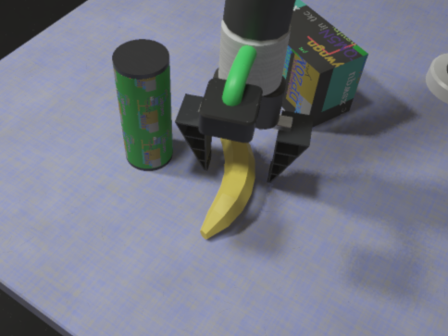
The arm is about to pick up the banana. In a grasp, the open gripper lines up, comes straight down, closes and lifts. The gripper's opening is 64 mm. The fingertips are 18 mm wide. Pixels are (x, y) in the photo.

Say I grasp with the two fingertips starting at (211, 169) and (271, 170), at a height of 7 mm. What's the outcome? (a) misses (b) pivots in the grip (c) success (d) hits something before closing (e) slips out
c
